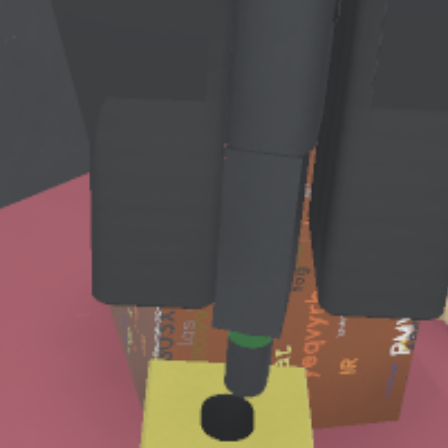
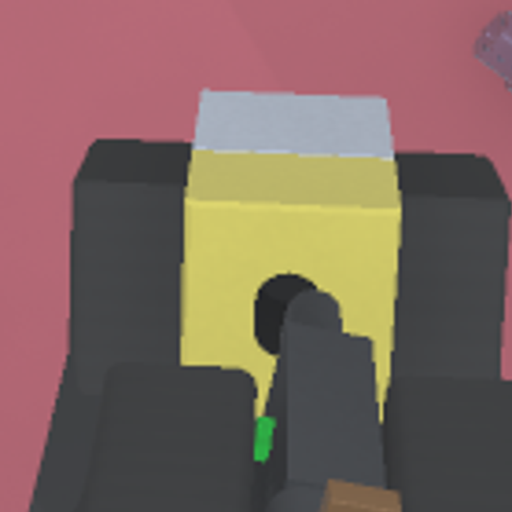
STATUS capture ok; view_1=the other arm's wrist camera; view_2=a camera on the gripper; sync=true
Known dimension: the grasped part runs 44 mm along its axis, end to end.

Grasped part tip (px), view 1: x=246, y=377
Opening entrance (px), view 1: x=227, y=416
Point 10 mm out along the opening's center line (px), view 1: x=233, y=328
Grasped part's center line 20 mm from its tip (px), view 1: x=266, y=190
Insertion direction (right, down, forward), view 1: [-0.02, 0.86, 0.52]
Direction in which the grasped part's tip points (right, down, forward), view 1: [-0.03, 0.82, 0.57]
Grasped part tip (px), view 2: x=310, y=323
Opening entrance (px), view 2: x=287, y=316
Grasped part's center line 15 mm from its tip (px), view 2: x=313, y=446
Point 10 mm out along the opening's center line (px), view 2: x=286, y=384
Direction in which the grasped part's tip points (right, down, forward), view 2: [0.03, -0.39, 0.92]
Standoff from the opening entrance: 4 mm
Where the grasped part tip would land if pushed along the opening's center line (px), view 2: x=310, y=300
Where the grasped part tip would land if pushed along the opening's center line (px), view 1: x=244, y=408
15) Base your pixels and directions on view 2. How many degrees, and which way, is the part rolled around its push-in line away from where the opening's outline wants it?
10° clockwise.
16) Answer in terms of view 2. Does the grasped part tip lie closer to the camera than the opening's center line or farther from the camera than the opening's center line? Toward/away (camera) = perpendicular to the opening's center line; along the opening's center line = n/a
Closer
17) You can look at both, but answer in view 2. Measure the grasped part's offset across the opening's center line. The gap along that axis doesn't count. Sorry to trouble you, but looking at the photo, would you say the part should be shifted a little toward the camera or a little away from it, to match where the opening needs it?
away
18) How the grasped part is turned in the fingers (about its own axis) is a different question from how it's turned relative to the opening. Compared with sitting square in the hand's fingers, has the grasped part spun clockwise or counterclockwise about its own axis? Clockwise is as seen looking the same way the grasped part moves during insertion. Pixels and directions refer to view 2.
Clockwise
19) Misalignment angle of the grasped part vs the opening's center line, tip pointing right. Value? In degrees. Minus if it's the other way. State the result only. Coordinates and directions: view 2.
0
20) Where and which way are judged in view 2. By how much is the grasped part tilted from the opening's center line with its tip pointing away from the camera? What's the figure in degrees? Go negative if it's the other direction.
-4
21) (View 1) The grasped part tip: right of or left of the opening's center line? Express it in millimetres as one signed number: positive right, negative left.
2
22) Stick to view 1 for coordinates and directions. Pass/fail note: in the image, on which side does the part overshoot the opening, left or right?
Right
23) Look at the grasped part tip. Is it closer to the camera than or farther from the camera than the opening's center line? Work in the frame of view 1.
Farther
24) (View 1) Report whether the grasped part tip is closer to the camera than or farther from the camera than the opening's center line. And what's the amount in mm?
2 mm farther
